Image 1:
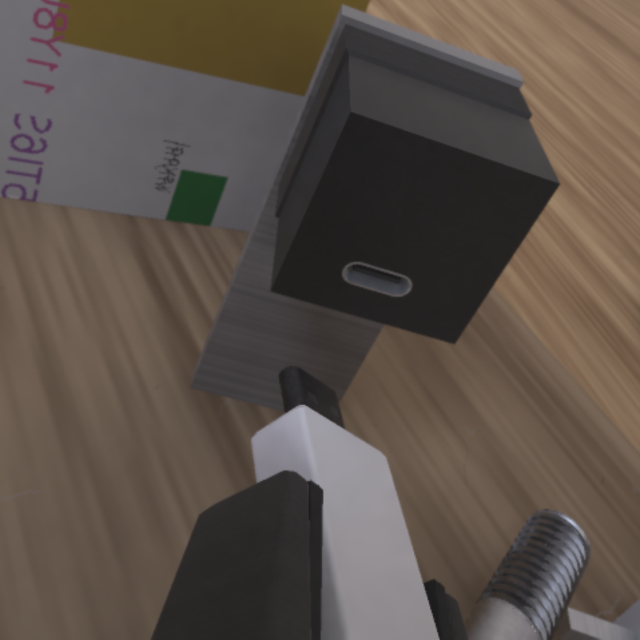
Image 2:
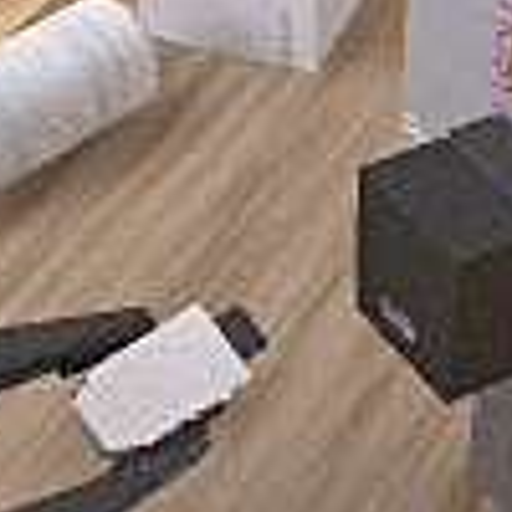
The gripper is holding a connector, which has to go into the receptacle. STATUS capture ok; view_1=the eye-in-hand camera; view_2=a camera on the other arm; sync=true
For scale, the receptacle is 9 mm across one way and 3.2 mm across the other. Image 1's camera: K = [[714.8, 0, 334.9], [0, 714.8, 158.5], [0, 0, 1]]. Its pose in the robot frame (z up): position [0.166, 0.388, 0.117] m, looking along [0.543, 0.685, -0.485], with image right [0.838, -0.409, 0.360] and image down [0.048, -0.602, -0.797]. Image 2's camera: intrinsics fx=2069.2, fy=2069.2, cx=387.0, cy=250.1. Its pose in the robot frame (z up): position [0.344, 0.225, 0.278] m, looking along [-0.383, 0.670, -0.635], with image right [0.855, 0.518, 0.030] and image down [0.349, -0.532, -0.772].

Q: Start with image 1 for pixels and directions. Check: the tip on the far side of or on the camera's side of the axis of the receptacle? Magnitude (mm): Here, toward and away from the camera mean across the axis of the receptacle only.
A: camera's side, 4.4 mm
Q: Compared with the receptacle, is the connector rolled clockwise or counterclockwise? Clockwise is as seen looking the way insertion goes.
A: clockwise
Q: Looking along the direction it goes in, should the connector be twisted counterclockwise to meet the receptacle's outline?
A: Yes.
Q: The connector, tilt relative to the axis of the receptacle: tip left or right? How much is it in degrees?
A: left, 12°
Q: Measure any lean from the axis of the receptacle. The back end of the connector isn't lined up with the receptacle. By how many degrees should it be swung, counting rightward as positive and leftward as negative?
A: -12°
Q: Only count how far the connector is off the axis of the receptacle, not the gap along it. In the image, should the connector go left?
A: No
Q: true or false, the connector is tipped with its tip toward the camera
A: true
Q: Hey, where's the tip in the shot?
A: [307, 383]
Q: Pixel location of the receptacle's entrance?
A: [377, 279]
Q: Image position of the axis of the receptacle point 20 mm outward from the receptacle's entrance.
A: [386, 402]
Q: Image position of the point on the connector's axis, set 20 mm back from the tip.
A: [352, 587]
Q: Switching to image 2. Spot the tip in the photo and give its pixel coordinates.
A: [252, 325]
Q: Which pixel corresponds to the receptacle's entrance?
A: [397, 317]
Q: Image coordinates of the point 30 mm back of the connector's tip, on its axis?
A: [105, 418]
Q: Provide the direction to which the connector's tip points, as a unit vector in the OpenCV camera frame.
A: [0.69, -0.45, 0.56]
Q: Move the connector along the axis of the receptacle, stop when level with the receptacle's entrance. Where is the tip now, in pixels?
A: [365, 280]
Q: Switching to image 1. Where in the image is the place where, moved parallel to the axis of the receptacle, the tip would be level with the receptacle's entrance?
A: [313, 254]
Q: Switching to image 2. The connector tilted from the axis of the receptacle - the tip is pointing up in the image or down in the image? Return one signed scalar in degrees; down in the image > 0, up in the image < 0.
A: -10
